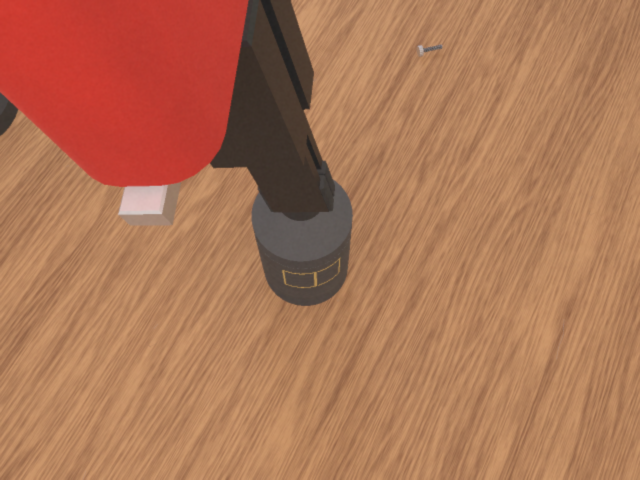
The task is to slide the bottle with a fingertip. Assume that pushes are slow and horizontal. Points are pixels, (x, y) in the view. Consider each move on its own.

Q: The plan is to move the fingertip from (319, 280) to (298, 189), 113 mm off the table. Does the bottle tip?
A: Yes

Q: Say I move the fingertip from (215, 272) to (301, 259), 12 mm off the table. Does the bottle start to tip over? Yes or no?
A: No

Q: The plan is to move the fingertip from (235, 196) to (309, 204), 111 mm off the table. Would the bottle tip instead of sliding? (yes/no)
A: yes

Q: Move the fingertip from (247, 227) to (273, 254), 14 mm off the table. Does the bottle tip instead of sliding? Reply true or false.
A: false

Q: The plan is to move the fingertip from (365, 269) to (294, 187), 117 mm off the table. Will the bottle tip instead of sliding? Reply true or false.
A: true

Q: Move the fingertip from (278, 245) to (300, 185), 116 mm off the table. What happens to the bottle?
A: It starts to tip over.
